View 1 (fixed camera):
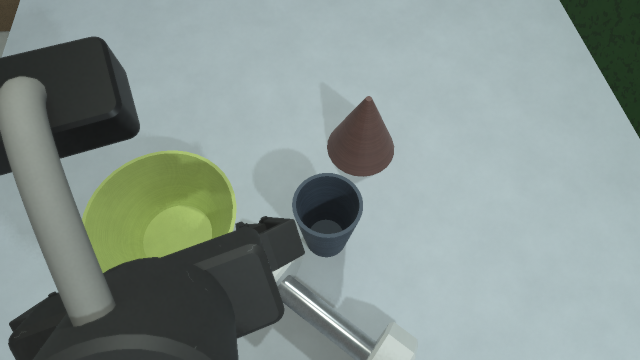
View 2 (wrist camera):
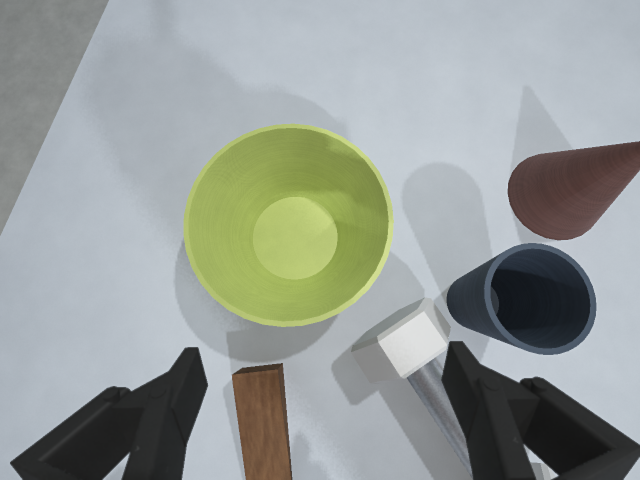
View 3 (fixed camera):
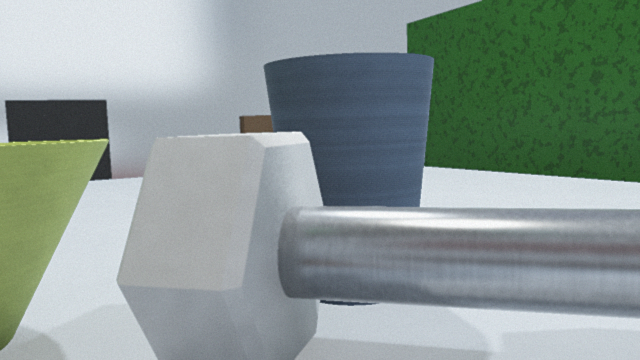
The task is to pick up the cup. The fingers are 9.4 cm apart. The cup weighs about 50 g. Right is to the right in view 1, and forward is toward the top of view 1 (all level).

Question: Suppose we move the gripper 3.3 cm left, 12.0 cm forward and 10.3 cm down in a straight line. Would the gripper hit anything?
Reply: No.
